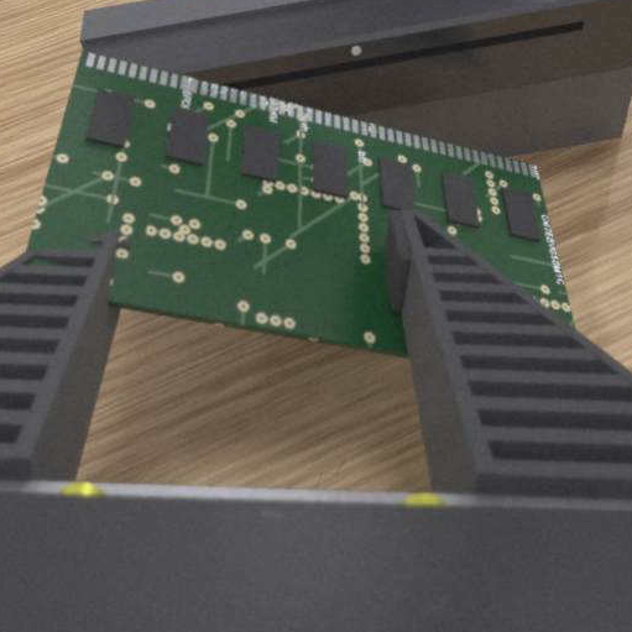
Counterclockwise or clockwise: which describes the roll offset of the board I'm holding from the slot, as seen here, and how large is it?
Clockwise, 26°.
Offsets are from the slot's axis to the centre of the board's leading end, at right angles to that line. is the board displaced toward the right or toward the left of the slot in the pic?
toward the left
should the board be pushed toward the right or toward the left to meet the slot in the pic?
toward the right
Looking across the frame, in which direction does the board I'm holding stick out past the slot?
To the left.
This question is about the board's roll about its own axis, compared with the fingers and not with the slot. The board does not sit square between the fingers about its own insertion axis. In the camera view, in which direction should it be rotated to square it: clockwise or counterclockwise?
Counterclockwise
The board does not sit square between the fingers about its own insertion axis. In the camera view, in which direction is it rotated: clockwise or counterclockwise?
Clockwise
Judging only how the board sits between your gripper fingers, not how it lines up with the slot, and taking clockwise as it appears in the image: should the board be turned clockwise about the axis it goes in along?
No
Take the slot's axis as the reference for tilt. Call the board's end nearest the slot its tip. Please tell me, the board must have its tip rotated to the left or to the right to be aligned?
To the left.
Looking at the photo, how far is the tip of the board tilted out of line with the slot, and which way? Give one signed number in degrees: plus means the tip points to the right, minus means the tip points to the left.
8°
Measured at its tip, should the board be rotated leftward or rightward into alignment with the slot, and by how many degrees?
Leftward, 8°
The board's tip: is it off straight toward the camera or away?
Toward, by 4°.
